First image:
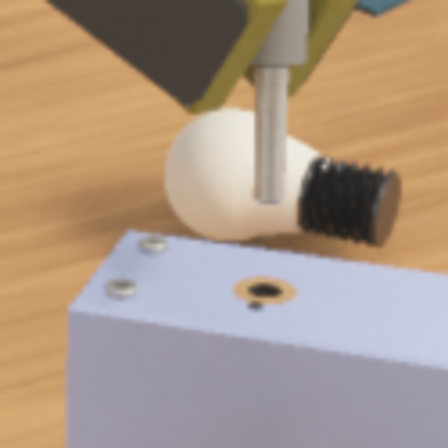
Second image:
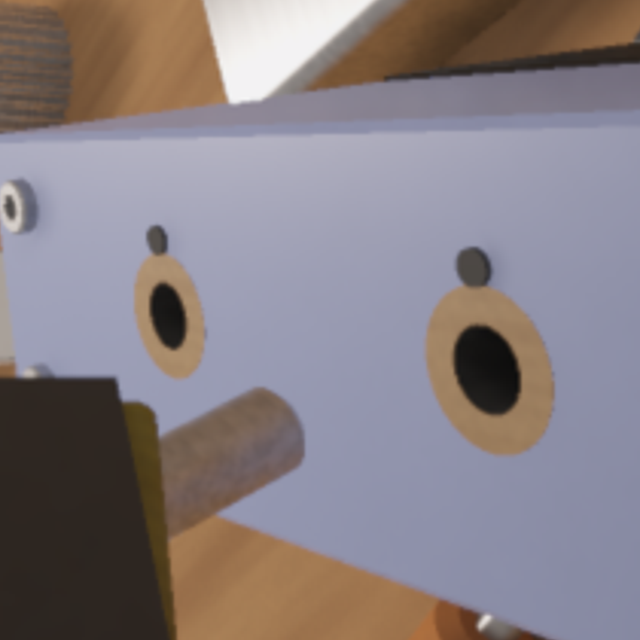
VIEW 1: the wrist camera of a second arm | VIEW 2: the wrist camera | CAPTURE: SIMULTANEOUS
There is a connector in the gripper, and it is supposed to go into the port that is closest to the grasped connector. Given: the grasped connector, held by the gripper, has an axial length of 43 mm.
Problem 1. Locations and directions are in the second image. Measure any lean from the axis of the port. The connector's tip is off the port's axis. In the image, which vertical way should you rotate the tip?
Down

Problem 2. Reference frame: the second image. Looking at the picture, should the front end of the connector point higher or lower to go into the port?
lower

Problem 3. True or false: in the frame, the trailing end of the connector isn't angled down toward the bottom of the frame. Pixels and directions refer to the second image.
False
